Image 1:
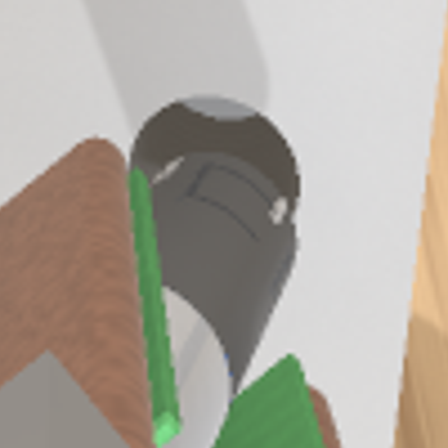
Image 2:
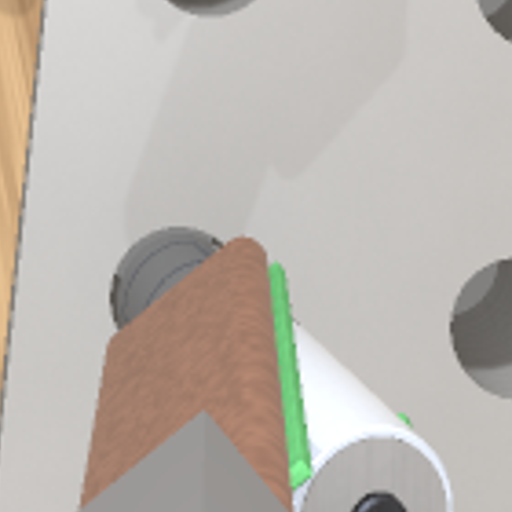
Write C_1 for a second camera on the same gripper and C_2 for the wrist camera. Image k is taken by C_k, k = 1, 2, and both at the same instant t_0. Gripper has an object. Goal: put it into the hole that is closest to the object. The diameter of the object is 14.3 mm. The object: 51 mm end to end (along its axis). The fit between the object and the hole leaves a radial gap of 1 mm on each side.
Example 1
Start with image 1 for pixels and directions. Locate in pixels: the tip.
[220, 226]

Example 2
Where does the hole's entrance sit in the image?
[213, 178]

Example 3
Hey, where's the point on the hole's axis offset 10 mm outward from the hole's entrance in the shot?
[208, 232]

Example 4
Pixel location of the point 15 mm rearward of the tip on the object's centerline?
[176, 305]

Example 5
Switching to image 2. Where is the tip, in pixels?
[175, 295]

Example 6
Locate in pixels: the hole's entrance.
[178, 297]

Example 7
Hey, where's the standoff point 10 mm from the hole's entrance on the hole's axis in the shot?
[188, 326]

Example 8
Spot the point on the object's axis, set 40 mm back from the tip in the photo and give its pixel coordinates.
[321, 461]

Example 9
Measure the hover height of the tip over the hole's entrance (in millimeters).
5.4 mm

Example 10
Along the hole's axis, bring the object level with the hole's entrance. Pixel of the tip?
[170, 281]

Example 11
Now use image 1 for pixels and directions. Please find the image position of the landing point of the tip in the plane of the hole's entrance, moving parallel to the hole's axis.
[222, 197]

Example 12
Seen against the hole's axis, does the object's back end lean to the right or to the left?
Left

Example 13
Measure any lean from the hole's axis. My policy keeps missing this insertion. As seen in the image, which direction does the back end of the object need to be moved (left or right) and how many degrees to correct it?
Right, 12 degrees

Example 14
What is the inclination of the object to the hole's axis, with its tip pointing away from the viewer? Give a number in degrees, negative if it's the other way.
2

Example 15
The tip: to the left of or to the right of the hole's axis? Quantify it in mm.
Right, 1.0 mm

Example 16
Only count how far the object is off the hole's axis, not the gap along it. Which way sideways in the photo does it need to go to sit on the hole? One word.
left

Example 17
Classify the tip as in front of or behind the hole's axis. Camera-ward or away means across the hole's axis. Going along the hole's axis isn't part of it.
Behind

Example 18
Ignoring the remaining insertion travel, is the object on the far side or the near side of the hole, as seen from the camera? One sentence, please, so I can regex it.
It is on the far side.

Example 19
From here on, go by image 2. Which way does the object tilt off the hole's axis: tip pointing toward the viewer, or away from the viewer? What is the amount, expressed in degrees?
Toward, 6 deg

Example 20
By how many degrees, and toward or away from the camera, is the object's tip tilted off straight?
6 degrees, toward the camera.
